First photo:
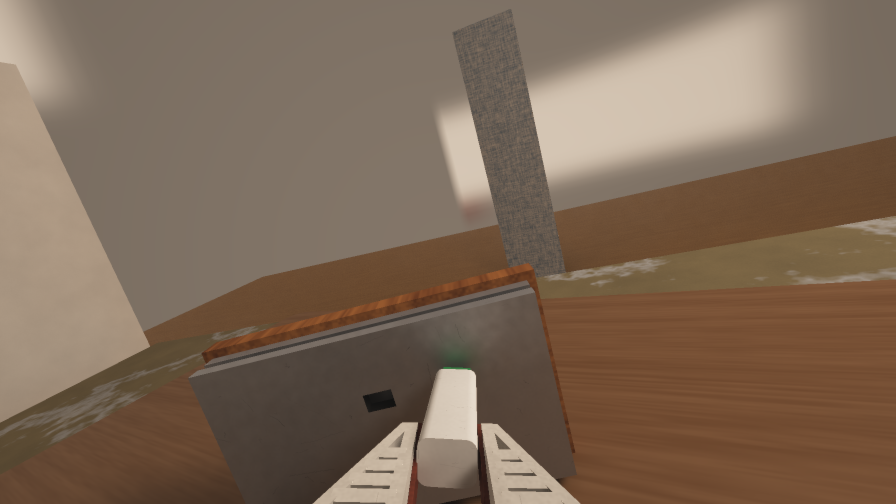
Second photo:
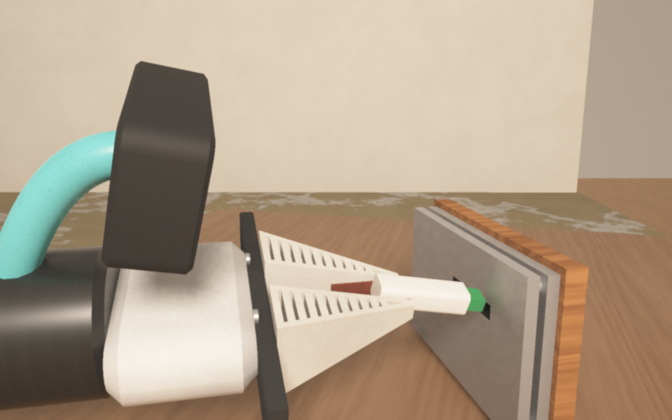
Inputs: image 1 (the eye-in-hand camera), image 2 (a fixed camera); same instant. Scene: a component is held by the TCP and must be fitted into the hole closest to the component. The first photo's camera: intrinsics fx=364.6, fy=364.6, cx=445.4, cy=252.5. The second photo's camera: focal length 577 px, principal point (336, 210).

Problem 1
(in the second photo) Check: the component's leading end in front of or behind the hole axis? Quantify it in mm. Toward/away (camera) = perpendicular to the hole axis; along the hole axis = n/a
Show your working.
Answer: The second photo: tip at (480, 300), hole at (484, 308)
The first photo: tip at (456, 375), hole at (459, 382)
Let g be the gap along the axis, d the offset away from the second photo's camera, and s the offset downward in the second photo
s ≈ -3.3 mm
In the second photo it looks 1.1 mm out along the axis: 0.9 g + 0.43 d = 1.1
In the first photo it looks -0.6 mm across the axis (right is positive): -0.8 d + 0.6 s = -0.6
Solving: g = 2.0 mm, d = -1.7 mm
Final answer: 1.7 mm in front

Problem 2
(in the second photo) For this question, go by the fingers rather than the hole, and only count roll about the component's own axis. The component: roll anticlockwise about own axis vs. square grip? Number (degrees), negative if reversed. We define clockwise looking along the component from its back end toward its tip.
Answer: 0

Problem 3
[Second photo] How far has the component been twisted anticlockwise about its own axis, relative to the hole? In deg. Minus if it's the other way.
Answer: -16

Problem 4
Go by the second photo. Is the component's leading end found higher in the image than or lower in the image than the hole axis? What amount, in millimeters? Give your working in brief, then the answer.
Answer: Tip at (480, 300), hole at (484, 308)
Gap along the axis ≈ 2.1 mm
Pushed straight in, it lands at (485, 299)
Its miss has a component of 8.7 px toward the top of the picture
Scale that way ≈ 2.63 px/mm
Offset = 8.7 / 2.63 = 3.3 mm
Final answer: 3.3 mm higher

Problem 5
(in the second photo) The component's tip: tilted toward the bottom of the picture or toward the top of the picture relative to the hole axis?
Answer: down

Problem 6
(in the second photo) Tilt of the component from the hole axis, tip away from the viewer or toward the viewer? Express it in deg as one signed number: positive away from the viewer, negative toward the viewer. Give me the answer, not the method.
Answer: 4

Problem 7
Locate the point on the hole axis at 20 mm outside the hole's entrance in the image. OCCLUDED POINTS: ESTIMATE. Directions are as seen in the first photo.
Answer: (460, 426)

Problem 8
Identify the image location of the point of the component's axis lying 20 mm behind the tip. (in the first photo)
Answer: (453, 406)

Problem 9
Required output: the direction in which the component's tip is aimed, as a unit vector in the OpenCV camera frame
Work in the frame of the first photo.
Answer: [0.07, -0.05, 1.00]

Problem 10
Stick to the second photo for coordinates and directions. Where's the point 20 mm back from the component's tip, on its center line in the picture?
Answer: (432, 295)

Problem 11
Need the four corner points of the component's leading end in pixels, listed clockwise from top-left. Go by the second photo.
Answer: (478, 289), (486, 301), (482, 311), (474, 299)

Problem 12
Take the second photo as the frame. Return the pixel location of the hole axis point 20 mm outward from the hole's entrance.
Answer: (436, 313)

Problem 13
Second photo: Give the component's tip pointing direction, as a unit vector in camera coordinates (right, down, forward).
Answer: [0.96, 0.12, 0.23]

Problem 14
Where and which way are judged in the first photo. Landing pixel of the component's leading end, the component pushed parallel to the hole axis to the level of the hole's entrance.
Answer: (456, 371)

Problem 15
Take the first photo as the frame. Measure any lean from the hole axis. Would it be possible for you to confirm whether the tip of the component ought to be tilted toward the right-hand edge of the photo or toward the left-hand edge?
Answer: It ought to be tilted toward the left-hand edge.

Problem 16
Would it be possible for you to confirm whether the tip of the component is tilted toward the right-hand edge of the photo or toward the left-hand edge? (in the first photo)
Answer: It is tilted toward the right-hand edge.
